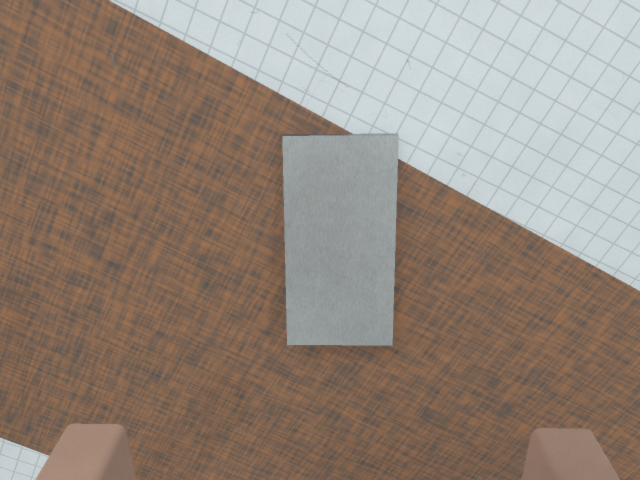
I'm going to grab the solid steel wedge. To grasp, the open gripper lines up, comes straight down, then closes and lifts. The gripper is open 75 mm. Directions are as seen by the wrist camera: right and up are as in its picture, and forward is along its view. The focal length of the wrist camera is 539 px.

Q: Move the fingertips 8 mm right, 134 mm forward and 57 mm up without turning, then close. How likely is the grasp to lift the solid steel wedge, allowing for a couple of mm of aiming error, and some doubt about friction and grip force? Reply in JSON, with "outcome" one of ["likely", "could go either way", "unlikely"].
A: {"outcome": "likely"}
